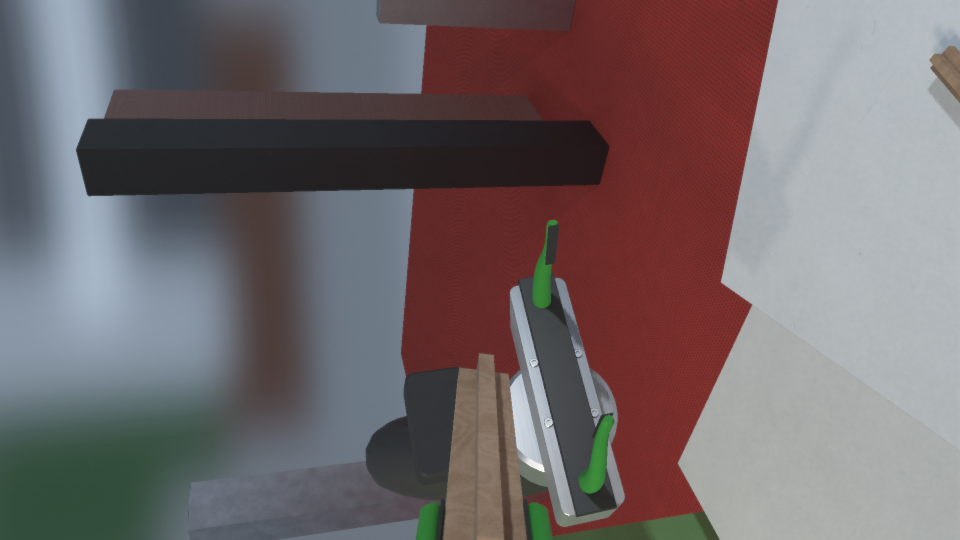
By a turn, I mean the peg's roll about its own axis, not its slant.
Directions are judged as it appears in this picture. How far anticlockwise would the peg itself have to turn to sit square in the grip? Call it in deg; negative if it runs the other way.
8
